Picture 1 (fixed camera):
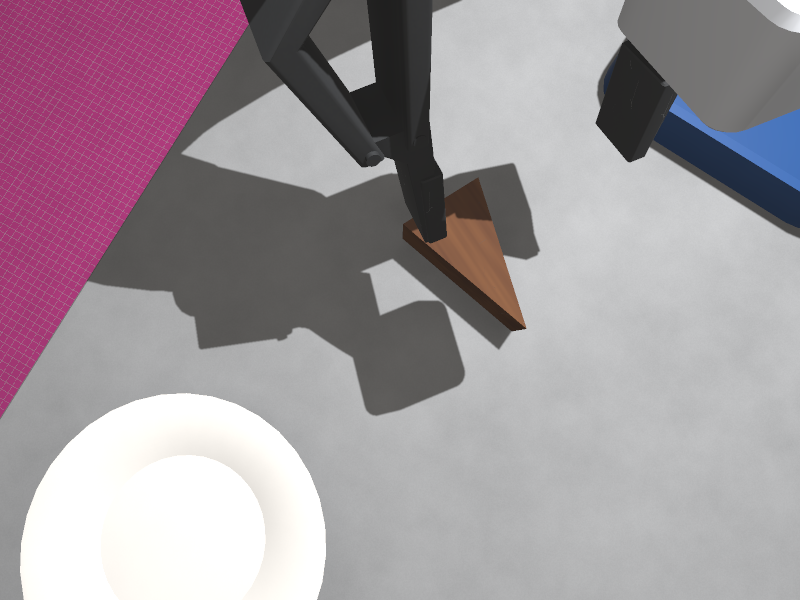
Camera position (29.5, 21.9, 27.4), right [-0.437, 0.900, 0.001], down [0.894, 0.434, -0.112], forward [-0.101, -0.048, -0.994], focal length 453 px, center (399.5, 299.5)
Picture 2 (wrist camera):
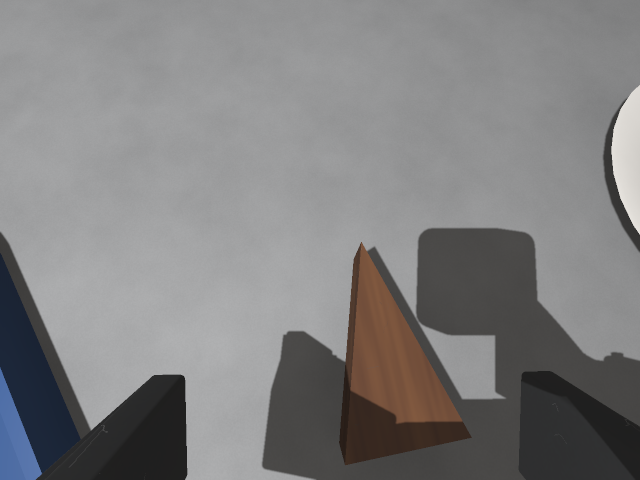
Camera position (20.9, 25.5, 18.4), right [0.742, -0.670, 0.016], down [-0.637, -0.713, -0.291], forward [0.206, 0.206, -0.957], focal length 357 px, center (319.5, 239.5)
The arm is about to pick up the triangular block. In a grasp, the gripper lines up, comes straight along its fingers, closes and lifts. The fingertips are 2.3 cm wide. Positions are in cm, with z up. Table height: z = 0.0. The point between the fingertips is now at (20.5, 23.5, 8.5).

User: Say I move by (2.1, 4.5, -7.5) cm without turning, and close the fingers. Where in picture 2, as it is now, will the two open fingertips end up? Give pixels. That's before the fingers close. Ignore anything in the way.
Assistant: (220, 287) and (390, 286)

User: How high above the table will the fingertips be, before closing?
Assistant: 1.0 cm

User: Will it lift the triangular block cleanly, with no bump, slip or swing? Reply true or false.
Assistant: false
